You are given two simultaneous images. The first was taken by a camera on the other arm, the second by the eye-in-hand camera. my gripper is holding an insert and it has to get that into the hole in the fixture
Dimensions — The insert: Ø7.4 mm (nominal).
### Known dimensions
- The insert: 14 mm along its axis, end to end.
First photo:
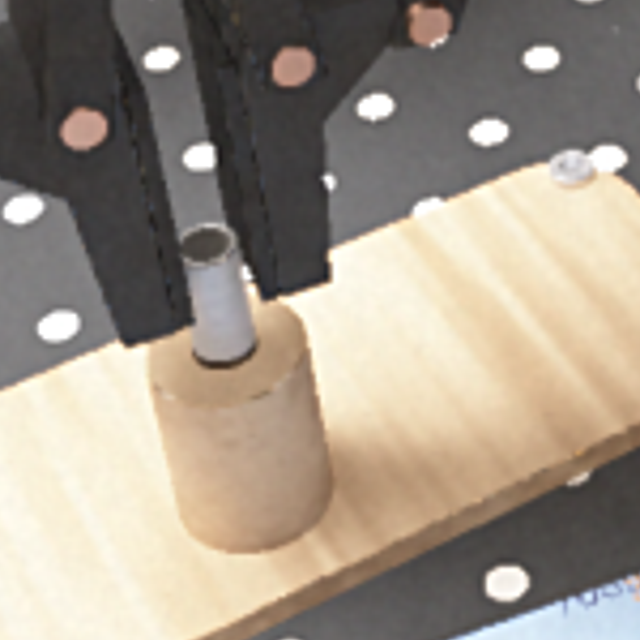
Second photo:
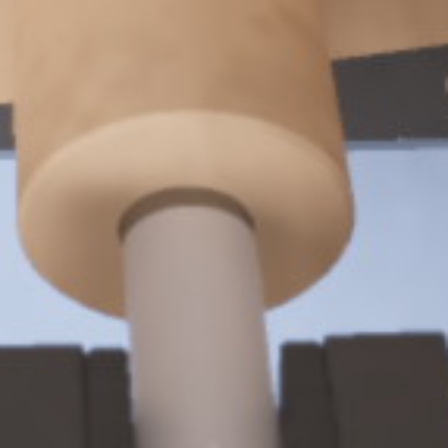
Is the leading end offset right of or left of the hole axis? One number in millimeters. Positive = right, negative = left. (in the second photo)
0
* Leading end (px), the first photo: (224, 338)
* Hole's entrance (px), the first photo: (225, 346)
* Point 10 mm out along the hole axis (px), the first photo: (211, 281)
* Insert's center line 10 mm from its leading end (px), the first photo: (210, 273)
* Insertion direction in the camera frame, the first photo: [0.07, 0.81, 0.58]
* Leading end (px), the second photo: (189, 248)
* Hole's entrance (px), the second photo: (185, 229)
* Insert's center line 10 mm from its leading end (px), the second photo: (204, 414)
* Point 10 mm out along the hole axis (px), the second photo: (200, 392)
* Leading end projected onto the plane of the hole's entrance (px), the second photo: (187, 229)
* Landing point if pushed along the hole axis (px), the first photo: (226, 346)
